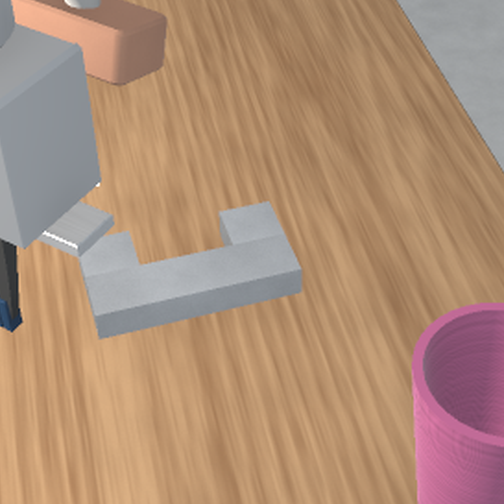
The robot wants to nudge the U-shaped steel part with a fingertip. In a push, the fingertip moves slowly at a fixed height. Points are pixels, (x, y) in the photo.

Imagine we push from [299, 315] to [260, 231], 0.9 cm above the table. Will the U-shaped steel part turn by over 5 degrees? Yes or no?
Yes
